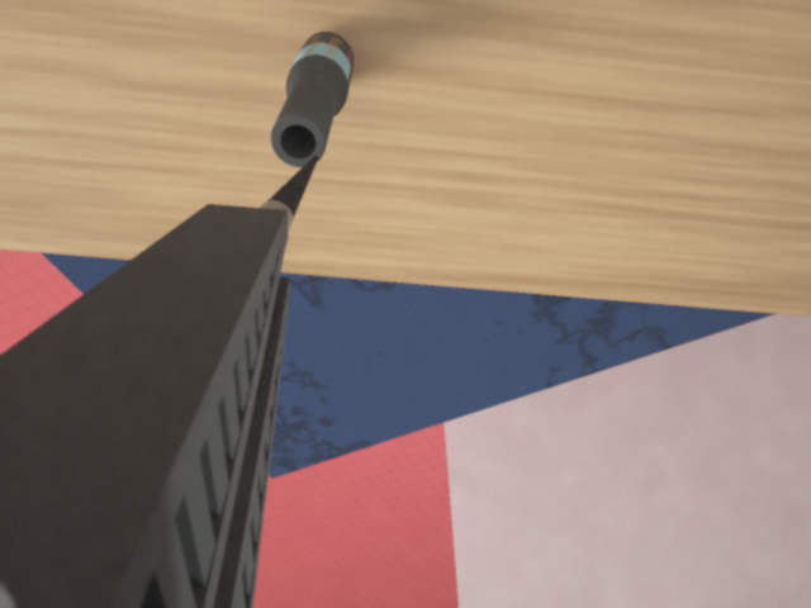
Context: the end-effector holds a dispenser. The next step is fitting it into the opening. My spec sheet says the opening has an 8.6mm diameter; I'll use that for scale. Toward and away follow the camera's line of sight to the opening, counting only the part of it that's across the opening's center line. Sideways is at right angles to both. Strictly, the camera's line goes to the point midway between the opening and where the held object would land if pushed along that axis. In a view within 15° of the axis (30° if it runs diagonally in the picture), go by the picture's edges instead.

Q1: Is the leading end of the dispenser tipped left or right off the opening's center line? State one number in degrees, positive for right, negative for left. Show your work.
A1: Leading end at [315, 157]
20 mm back along its center line: [294, 189]
If it were straight, that would be at [304, 197]
The difference has a component of 12.4 px left
At about 5.02 px/mm, that's 12.4 / 5.02 = 2.5 mm
Its back end leans asin(2.5 / 20) = 7° that way, so its leading end points right
Final answer: 7
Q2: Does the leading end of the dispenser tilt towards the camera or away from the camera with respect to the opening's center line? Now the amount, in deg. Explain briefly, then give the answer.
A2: Leading end at [315, 157]
20 mm back along its center line: [294, 189]
If it were straight, that would be at [304, 197]
The difference has a component of 3.6 px towards the camera
At about 4.38 px/mm, that's 3.6 / 4.38 = 0.8 mm
Its back end leans asin(0.8 / 20) = 2° that way, so its leading end points away from the camera
Final answer: Away, 2°
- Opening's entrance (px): [298, 142]
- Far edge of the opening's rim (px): [293, 157]
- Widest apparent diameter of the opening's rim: 37 px
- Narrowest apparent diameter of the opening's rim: 33 px
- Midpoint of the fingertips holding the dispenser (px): [251, 255]
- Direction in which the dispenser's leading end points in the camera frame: [0.11, -0.54, 0.84]
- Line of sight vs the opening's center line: 23°
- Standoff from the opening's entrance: 8.7 mm
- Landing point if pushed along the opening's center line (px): [319, 143]
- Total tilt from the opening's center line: 7°
